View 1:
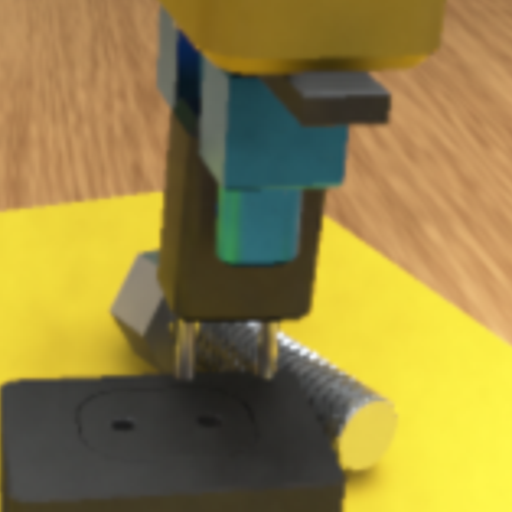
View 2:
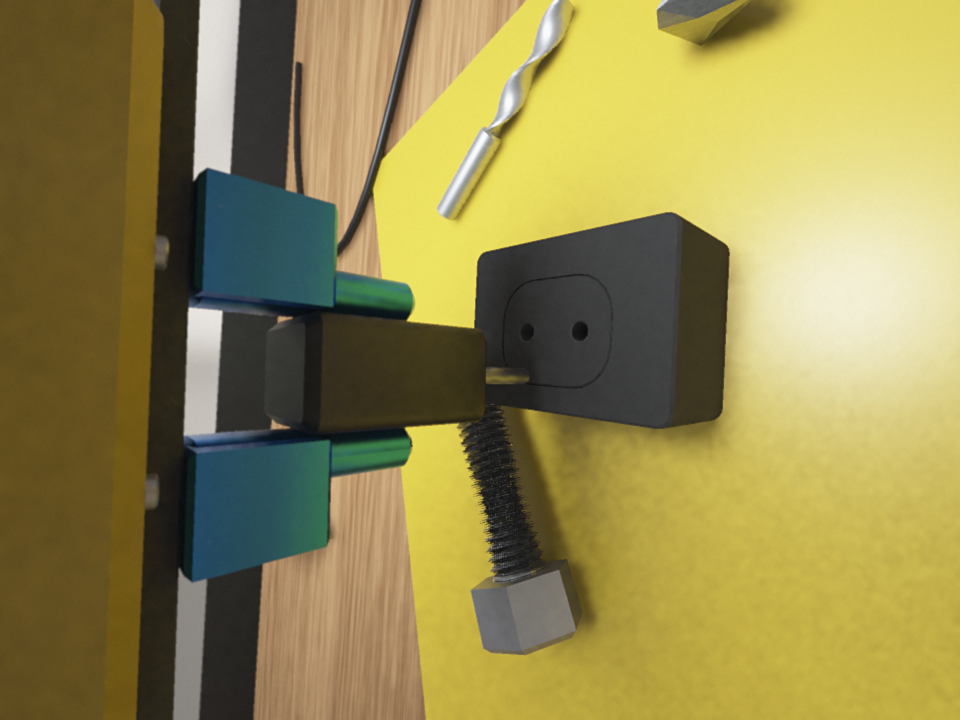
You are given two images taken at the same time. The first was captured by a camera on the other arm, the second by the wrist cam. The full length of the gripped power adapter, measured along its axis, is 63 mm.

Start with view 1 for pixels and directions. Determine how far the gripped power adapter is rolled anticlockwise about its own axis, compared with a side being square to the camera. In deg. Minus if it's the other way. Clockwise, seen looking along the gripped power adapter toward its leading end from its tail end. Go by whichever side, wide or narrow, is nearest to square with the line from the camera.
16
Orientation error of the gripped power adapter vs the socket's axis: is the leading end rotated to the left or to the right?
Left
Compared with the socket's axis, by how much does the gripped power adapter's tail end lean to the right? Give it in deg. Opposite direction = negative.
2
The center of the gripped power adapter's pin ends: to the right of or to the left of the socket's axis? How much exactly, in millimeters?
Right, 12.3 mm
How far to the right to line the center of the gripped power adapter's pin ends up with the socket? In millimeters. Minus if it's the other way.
-12.3
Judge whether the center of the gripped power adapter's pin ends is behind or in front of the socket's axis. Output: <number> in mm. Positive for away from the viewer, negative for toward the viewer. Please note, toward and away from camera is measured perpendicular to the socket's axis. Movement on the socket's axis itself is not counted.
16.1
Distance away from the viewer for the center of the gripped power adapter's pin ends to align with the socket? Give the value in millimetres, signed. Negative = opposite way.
-16.1
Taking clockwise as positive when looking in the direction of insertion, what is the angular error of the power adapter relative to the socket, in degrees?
-3°
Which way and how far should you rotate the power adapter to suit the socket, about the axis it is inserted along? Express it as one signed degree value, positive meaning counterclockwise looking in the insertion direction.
-3°
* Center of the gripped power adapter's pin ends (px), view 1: (224, 376)
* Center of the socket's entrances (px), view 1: (166, 422)
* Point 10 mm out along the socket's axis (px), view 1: (168, 381)
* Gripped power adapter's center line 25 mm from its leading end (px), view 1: (234, 276)
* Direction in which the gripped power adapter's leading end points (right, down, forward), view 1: [-0.08, 0.93, 0.37]
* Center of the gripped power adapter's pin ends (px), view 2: (502, 375)
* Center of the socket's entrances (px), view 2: (551, 331)
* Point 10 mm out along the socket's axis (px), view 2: (527, 328)
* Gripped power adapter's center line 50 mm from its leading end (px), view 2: (343, 373)
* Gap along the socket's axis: 3.5 mm
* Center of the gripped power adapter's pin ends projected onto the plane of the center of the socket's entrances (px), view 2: (510, 375)
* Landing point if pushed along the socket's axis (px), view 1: (223, 389)
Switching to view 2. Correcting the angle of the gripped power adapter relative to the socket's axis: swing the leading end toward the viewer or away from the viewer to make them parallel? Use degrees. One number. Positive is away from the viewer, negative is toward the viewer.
2
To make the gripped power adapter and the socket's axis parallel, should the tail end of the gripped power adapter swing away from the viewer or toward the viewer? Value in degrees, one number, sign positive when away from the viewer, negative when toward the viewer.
-2
